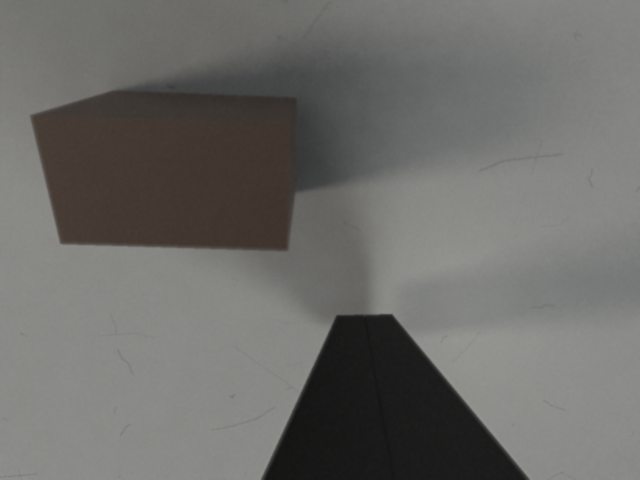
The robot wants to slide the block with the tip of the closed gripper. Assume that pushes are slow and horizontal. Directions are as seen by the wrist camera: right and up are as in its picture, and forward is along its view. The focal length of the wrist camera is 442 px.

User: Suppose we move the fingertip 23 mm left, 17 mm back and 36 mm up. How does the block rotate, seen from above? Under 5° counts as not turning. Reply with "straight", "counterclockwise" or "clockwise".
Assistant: counterclockwise

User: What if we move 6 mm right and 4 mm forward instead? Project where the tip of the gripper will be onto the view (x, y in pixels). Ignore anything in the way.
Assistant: [384, 334]
